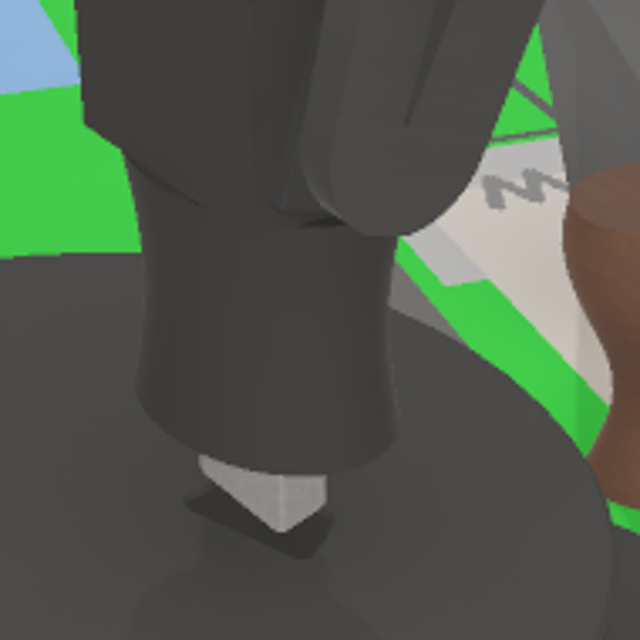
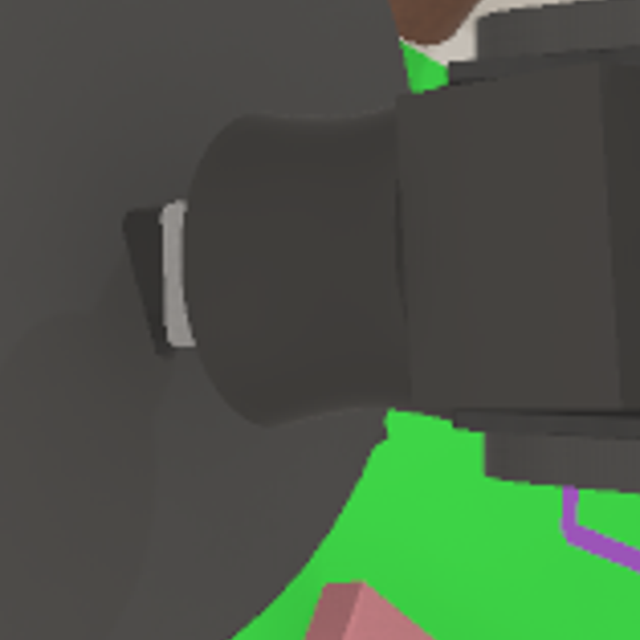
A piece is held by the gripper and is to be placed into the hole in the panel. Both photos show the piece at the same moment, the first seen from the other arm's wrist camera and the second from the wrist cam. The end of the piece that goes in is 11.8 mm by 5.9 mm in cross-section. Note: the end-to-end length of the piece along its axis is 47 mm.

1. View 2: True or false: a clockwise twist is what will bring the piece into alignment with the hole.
False
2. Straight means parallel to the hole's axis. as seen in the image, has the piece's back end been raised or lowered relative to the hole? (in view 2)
it's been raised.
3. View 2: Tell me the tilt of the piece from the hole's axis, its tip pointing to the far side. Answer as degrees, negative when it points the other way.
1.6
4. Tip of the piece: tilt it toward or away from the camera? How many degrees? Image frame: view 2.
Toward, 1.6°
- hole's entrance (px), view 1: [264, 512]
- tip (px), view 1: [266, 490]
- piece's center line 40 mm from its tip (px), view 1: [264, 30]
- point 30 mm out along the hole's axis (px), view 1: [284, 197]
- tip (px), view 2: [189, 275]
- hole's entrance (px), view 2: [169, 275]
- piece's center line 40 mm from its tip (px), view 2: [598, 242]
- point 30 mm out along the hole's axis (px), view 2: [458, 274]
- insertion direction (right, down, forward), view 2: [-0.67, 0.05, 0.74]
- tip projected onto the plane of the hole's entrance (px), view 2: [170, 275]
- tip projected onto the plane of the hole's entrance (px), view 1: [265, 512]
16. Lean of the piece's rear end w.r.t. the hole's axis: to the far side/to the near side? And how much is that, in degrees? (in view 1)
far side, 1.3 degrees
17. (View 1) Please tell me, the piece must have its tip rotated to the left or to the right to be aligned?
To the left.
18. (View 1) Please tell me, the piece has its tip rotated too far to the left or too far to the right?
Too far to the right.
